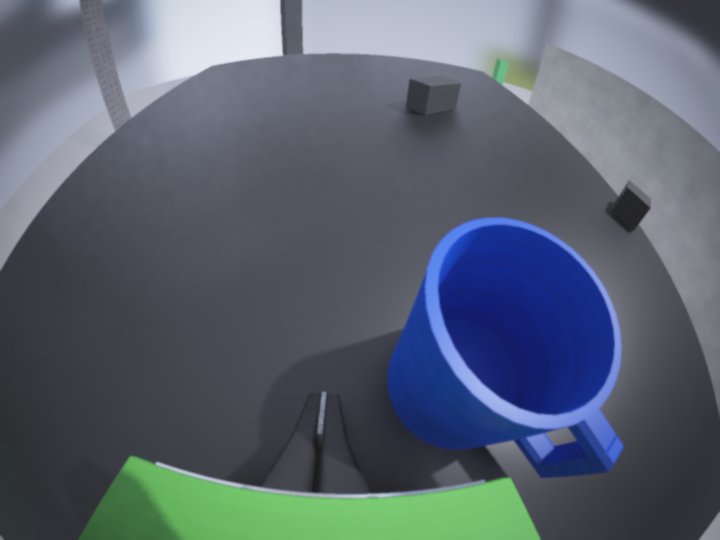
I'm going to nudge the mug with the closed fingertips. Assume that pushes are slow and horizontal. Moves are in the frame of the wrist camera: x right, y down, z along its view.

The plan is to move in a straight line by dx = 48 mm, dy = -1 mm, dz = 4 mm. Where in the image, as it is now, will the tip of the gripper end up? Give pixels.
(425, 391)

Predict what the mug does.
It slides along with almost no turn.

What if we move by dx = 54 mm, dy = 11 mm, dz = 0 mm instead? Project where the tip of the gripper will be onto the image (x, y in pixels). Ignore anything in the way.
(437, 415)

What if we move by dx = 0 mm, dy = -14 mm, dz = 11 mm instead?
(326, 363)

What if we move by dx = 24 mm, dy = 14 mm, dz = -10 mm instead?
(377, 435)
